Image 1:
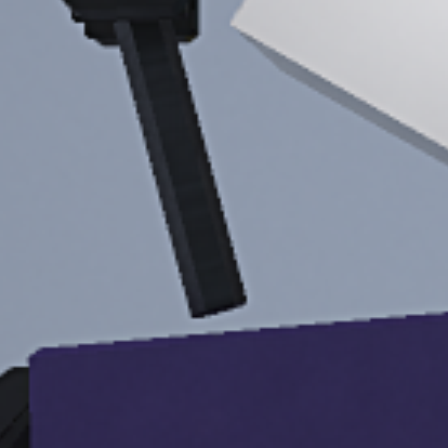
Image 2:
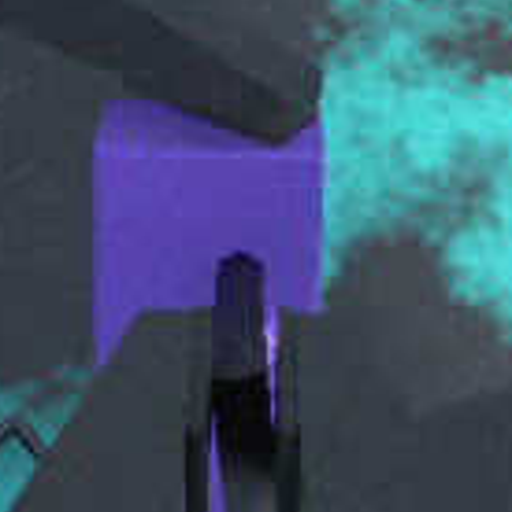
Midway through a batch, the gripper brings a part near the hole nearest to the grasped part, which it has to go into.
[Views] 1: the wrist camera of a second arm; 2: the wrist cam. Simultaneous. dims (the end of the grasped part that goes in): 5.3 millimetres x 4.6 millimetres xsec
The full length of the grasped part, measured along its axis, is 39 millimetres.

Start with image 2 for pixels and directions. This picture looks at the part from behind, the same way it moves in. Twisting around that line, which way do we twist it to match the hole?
Clockwise.
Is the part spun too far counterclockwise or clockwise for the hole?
Counterclockwise
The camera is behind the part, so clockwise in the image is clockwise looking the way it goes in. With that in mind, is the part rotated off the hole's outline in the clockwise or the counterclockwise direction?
It's rotated off in the counterclockwise direction.
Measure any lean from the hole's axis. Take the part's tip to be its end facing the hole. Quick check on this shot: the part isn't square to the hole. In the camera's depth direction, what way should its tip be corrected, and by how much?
Toward the camera, 11°
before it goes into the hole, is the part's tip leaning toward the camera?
no
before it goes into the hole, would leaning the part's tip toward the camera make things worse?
no
